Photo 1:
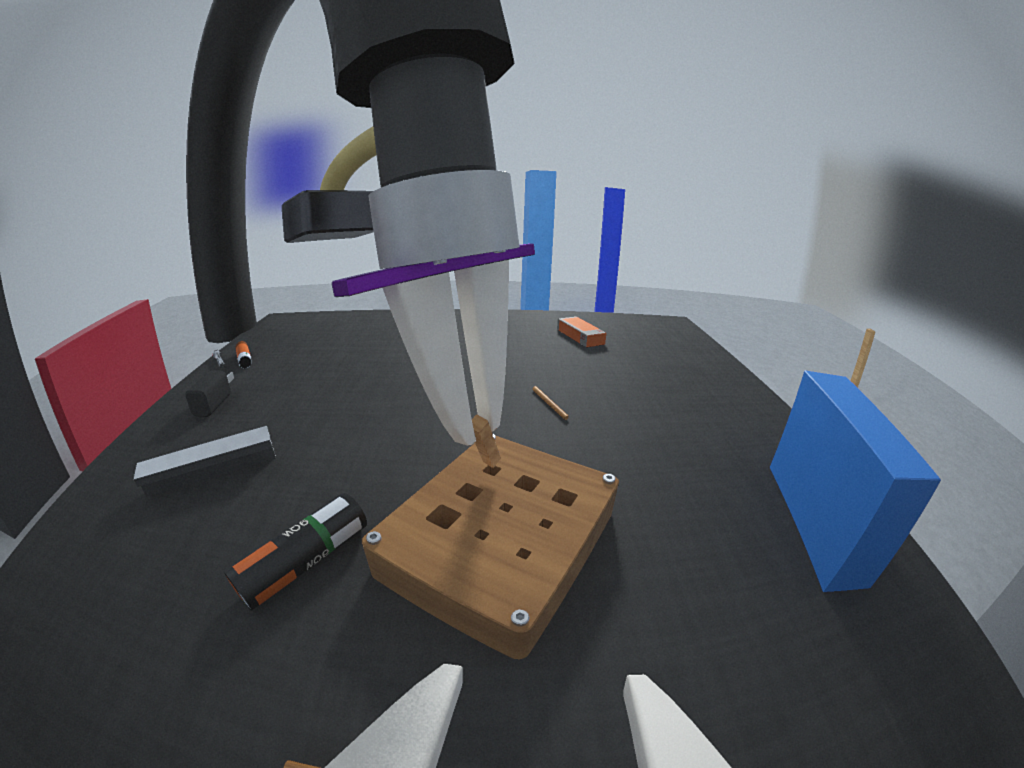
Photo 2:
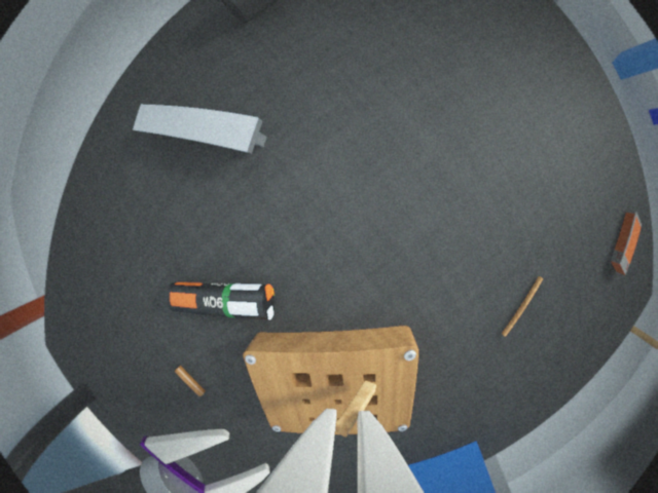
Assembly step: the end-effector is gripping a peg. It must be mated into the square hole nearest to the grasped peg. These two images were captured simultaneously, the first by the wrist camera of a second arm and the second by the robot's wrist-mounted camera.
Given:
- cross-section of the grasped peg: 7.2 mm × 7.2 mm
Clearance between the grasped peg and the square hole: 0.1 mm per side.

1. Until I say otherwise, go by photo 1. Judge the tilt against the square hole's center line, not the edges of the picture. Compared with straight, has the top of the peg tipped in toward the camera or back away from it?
It has tipped 25 degrees in toward the camera.
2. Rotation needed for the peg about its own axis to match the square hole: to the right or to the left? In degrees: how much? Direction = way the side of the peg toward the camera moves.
8 degrees right
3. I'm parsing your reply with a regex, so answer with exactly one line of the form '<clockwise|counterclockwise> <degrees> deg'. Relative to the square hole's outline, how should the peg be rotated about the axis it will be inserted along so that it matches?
counterclockwise 8 deg
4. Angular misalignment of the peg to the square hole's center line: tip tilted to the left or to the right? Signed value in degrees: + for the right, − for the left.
+11
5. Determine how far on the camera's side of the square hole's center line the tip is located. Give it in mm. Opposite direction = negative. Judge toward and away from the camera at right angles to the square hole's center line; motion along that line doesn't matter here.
0
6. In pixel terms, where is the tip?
(491, 459)
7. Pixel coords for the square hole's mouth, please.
(491, 469)
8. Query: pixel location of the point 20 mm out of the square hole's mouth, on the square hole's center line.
(492, 438)
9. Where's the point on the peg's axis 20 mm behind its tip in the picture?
(484, 439)
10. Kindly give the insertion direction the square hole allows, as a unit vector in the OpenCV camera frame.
[-0.03, 0.89, 0.45]
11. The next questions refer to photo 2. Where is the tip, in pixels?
(369, 386)
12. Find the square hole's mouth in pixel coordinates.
(369, 378)
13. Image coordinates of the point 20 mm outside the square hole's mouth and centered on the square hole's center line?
(370, 402)
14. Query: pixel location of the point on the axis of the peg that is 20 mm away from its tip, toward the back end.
(353, 411)
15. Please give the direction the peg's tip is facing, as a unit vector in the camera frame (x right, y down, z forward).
[0.52, -0.28, 0.81]
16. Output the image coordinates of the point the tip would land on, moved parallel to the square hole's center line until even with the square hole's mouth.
(369, 378)
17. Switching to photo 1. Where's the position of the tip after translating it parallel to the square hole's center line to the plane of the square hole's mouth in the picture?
(491, 469)
